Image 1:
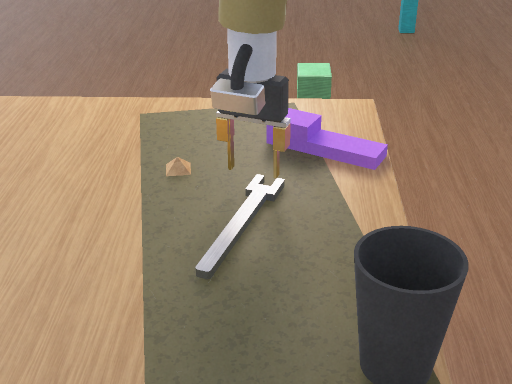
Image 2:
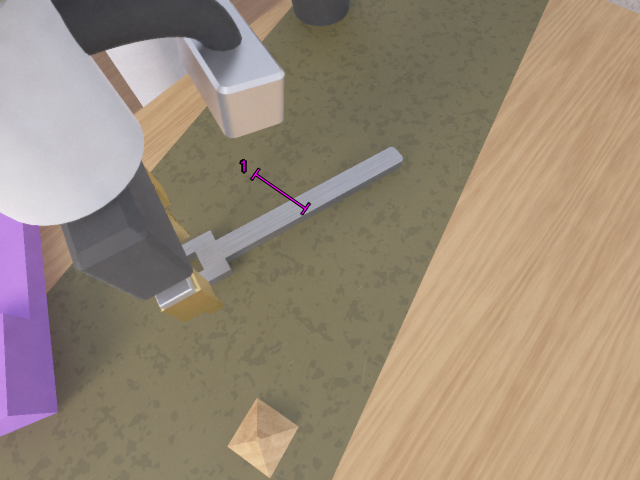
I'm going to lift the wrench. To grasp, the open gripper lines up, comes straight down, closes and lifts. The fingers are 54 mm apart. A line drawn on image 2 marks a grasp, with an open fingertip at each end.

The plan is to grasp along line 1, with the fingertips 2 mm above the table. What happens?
A finger hits the wrench on the way in.
